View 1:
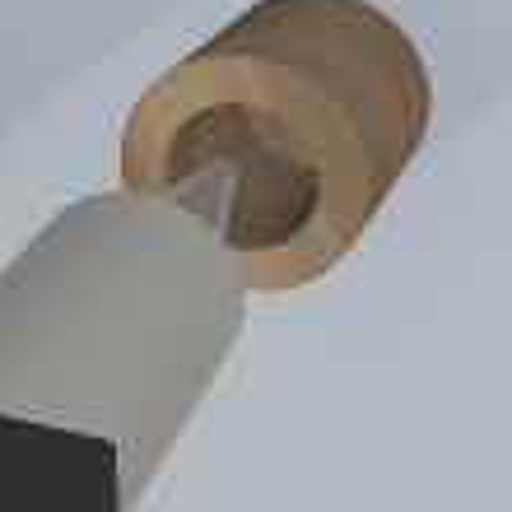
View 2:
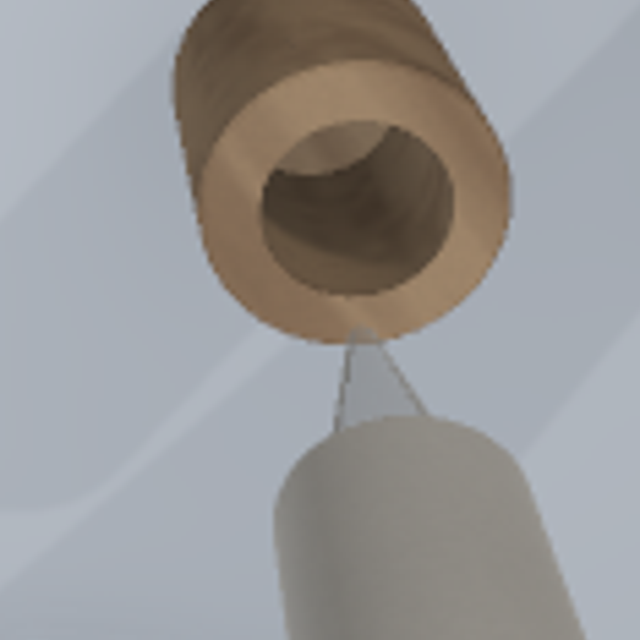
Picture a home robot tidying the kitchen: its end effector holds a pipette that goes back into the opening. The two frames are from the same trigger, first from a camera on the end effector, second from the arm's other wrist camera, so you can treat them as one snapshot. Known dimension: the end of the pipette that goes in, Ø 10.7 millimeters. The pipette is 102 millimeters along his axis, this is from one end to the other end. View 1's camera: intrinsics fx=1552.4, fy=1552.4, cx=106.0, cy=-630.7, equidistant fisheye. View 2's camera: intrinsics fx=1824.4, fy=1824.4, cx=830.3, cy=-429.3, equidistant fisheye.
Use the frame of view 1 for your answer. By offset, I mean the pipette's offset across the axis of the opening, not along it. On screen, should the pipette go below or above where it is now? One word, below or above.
below
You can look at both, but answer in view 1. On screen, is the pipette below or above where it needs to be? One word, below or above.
above
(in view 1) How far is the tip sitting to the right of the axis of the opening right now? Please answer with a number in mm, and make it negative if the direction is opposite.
2.2
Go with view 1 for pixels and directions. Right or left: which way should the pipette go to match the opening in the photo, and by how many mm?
Left, 2.2 mm
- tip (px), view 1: (224, 169)
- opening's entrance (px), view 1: (240, 177)
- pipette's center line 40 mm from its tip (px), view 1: (62, 385)
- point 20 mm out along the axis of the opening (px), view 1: (161, 257)
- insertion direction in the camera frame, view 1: [0.41, 0.12, 0.91]
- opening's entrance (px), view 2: (358, 210)
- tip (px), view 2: (362, 338)
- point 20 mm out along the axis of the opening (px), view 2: (410, 334)
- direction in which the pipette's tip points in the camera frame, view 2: [-0.33, -0.10, 0.94]
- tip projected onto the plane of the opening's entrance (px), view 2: (337, 272)
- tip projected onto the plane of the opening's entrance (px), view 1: (263, 130)
